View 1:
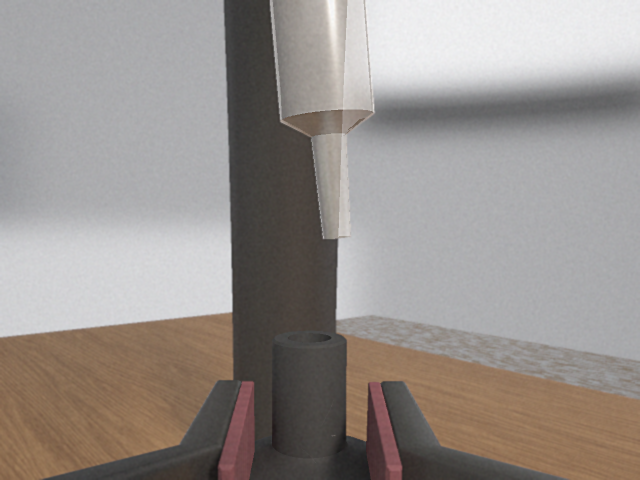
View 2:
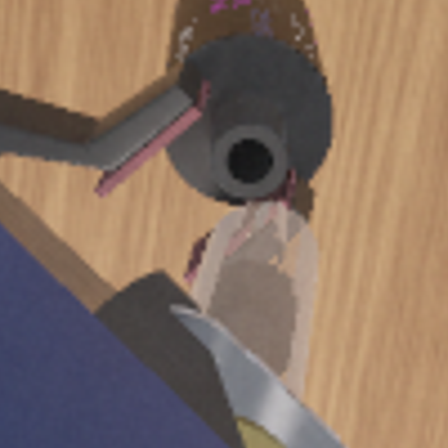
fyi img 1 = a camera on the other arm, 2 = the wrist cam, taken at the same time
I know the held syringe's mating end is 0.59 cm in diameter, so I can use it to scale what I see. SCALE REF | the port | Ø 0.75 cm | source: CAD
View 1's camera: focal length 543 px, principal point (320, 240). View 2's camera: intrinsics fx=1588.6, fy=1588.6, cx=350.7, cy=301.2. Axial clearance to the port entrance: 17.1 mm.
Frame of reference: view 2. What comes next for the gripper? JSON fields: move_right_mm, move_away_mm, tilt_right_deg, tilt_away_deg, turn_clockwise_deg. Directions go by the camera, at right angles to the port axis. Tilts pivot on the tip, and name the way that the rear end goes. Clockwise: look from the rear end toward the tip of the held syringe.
{"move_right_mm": -2.8, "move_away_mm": -3.6, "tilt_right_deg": 5, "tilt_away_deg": 2, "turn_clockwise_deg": 0}
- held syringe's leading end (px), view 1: (336, 237)
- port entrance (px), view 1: (309, 337)
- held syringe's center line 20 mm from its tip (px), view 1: (327, 118)
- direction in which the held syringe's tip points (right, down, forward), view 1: [0.08, 0.99, 0.08]
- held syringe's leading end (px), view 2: (272, 215)
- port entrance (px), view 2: (249, 161)
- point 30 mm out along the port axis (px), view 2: (253, 221)
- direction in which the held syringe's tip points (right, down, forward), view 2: [0.02, -0.34, 0.94]
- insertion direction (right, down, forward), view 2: [-0.08, -0.37, 0.93]
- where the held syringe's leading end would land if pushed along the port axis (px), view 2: (269, 181)
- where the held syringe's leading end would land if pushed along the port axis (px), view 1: (336, 337)
